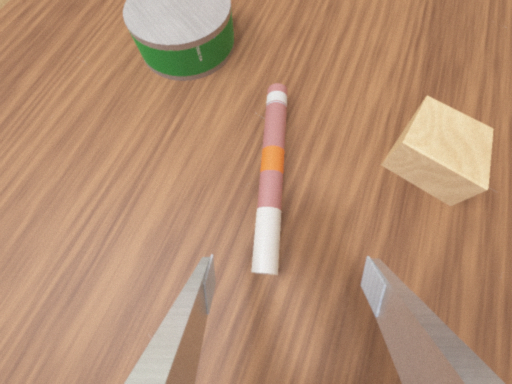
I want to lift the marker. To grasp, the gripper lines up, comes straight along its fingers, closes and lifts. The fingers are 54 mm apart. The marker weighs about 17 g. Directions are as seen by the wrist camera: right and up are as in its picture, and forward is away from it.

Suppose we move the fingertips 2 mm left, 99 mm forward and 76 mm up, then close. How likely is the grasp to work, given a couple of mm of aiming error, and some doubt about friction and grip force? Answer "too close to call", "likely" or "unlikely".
likely
